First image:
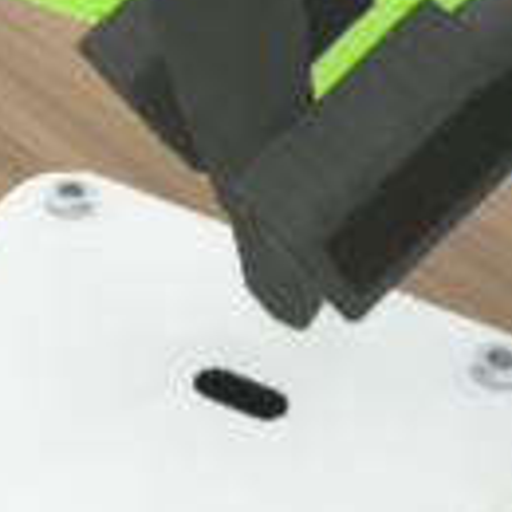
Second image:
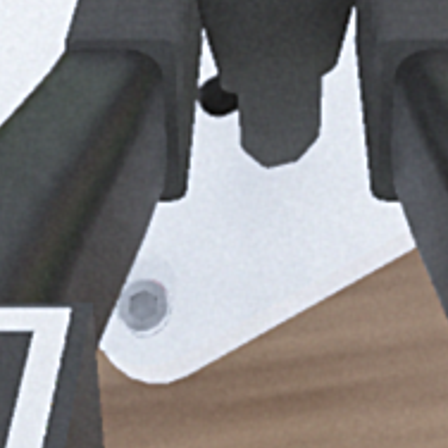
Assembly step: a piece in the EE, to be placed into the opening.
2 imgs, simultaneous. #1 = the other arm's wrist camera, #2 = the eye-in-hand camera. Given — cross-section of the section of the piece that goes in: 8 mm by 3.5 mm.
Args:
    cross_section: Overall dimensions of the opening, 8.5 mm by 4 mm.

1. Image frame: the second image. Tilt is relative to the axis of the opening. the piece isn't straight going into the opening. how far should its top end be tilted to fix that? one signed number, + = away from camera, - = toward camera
-19°
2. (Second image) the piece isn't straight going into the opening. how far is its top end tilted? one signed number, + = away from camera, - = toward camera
+19°
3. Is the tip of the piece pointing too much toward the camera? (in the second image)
Yes
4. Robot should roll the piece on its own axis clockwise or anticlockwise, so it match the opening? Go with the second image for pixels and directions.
anticlockwise
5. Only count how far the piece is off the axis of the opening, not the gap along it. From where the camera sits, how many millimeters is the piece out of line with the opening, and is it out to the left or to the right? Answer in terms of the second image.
4.3 mm, to the right
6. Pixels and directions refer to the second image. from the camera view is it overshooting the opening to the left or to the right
to the right
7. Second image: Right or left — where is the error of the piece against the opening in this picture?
Right
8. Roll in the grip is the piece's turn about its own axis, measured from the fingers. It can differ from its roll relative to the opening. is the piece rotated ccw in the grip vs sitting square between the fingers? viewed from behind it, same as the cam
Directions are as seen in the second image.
yes
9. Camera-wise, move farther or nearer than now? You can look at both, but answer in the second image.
Farther
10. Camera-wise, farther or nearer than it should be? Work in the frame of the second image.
Nearer
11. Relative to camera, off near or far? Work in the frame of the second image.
Near
